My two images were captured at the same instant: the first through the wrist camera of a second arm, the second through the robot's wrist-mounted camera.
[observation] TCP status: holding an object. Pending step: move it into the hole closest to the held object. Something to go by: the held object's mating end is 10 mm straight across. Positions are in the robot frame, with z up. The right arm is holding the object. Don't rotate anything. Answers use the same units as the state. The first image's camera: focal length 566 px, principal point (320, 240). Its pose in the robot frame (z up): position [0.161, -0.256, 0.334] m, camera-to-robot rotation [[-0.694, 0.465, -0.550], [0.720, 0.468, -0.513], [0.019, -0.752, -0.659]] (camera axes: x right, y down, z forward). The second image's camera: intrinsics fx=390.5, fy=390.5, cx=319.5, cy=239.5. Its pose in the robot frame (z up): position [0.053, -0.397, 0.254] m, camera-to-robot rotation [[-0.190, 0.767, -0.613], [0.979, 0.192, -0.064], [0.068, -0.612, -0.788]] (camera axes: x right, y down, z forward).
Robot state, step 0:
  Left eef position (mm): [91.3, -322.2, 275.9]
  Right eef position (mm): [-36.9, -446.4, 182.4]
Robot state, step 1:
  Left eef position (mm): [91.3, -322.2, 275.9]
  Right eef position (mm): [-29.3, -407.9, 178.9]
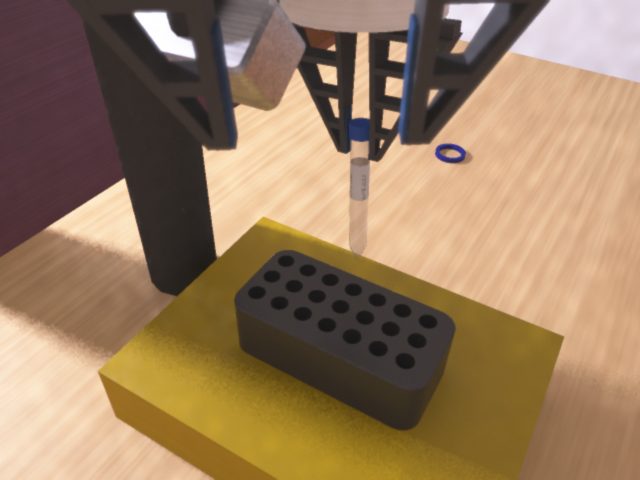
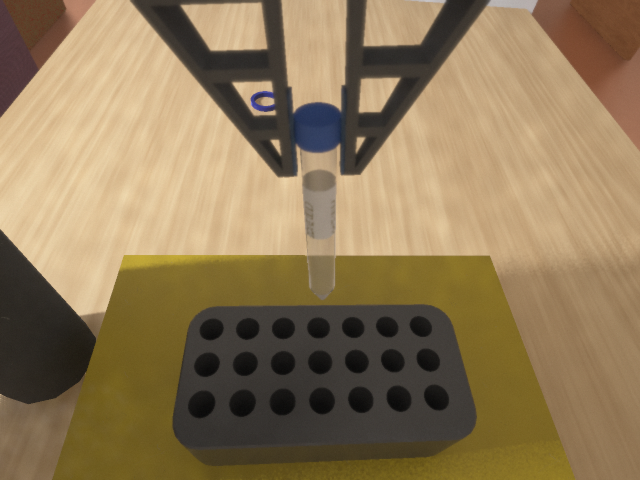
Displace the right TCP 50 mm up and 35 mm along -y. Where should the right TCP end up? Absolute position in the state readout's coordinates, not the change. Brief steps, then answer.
Now at [-29.3, -407.9, 178.9]
Move by [0.0, -35.0, 50.0]
x: -29.3 + 0.0 = -29.3
y: -407.9 - 35.0 = -442.9
z: 178.9 + 50.0 = 228.9
=> [-29.3, -442.9, 228.9]
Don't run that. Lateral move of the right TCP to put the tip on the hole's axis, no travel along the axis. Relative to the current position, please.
[1.6, 0.4, 0.0]
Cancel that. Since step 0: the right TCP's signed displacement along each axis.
[7.6, 38.5, -3.5]
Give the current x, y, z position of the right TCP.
[-29.3, -407.9, 178.9]
